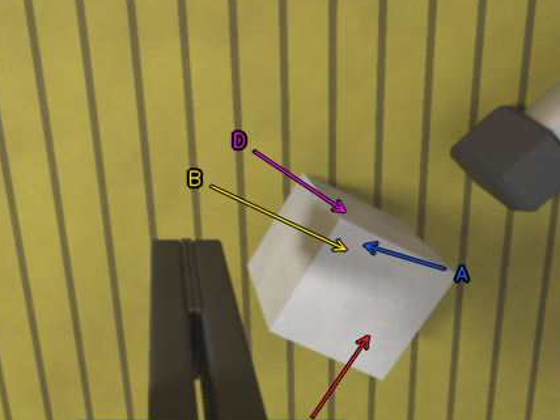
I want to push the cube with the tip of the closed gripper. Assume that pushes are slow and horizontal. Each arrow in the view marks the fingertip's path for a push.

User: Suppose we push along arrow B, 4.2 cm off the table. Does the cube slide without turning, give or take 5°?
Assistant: No.
